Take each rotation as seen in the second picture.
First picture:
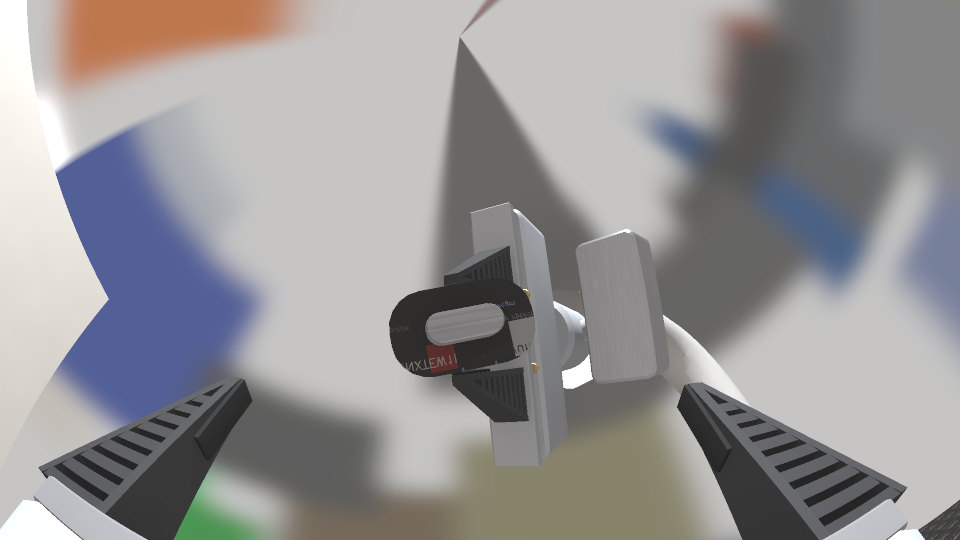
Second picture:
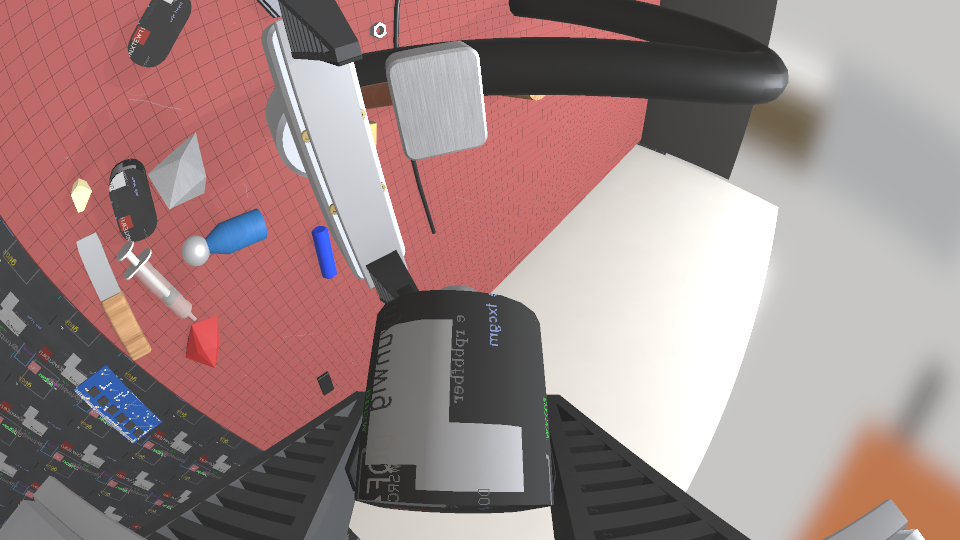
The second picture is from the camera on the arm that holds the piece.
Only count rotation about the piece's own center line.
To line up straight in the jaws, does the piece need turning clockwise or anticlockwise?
anticlockwise
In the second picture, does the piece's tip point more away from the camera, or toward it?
away
